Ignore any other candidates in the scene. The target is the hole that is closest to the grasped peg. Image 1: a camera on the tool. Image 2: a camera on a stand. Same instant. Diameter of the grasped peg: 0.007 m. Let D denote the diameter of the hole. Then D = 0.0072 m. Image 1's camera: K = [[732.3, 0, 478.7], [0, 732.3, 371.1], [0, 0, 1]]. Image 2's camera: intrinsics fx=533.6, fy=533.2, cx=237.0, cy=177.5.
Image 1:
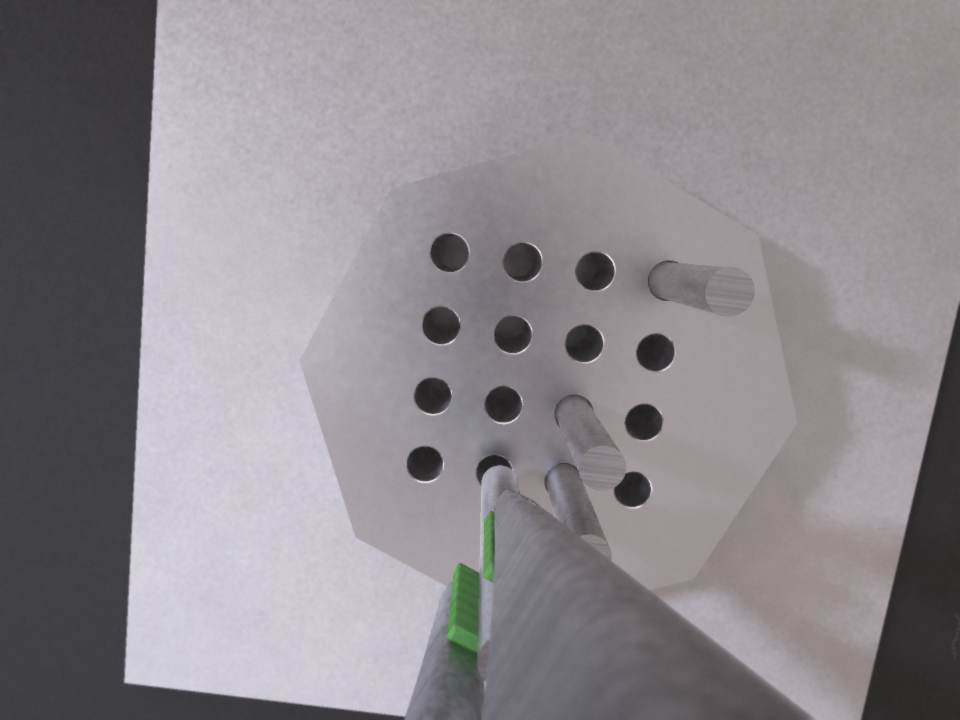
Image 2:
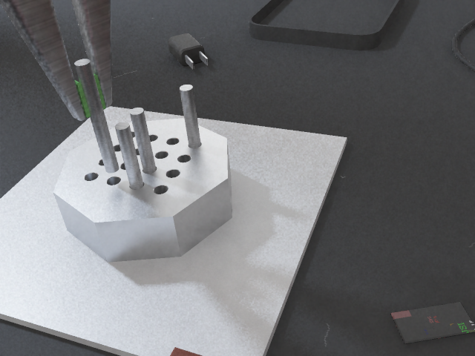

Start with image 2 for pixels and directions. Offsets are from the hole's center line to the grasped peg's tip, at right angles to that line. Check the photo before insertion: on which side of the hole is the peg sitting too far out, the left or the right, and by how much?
The right, 1.0 mm
